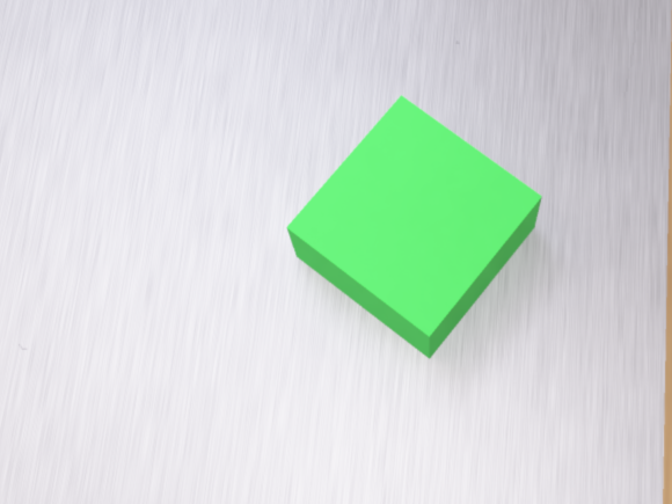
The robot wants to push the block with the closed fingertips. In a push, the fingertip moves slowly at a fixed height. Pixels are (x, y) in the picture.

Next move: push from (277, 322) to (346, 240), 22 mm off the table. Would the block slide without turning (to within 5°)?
No.
